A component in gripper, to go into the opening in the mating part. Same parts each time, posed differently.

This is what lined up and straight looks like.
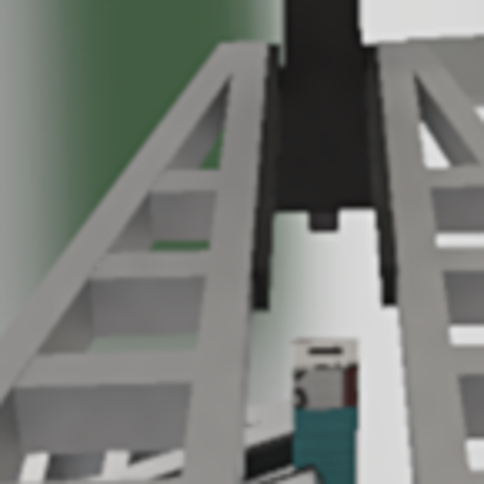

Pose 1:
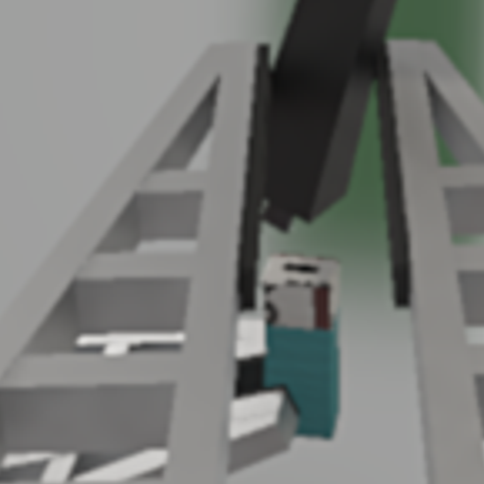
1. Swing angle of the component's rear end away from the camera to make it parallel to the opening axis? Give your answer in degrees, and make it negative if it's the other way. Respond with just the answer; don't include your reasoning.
-1
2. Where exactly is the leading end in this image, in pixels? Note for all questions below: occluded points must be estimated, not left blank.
[275, 225]
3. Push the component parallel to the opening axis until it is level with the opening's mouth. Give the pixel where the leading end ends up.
[276, 262]
